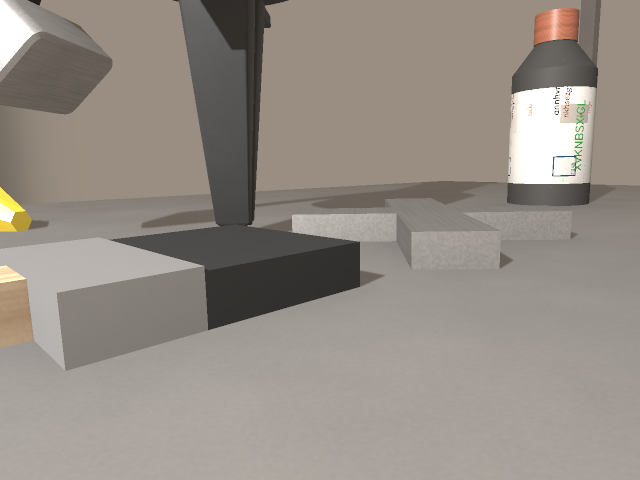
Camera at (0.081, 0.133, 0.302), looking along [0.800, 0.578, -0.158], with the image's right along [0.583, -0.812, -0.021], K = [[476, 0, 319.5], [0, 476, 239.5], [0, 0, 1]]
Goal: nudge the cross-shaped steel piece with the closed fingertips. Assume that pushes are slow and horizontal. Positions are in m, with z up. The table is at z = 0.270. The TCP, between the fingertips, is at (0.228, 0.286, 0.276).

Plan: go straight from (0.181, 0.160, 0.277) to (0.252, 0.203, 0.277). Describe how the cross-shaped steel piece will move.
It slides along with almost no turn.
